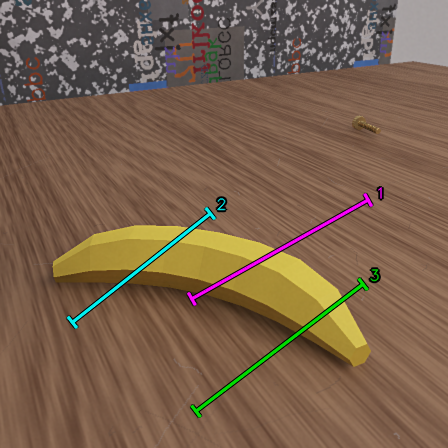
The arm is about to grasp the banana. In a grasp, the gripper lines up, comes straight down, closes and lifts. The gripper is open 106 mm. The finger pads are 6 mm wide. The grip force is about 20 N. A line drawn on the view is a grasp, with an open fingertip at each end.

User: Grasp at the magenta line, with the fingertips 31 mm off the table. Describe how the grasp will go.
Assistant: The fingers miss it, and close on air.

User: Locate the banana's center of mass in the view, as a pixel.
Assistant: [207, 271]
